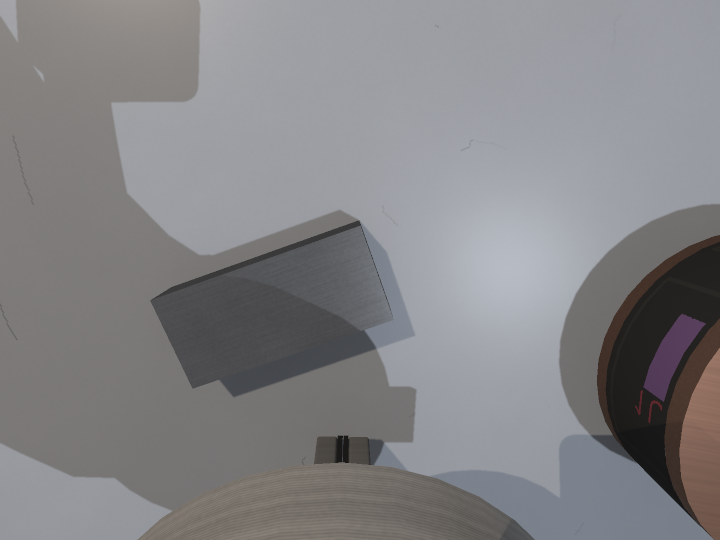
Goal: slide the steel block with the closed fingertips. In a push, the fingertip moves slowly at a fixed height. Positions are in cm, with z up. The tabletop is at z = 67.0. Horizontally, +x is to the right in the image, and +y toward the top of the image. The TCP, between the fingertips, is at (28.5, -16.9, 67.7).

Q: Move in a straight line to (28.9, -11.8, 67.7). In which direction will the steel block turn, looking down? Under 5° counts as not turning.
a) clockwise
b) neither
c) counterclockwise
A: c

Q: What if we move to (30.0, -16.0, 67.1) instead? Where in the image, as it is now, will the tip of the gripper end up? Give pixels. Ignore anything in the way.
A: (390, 417)

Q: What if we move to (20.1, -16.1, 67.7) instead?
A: (57, 436)
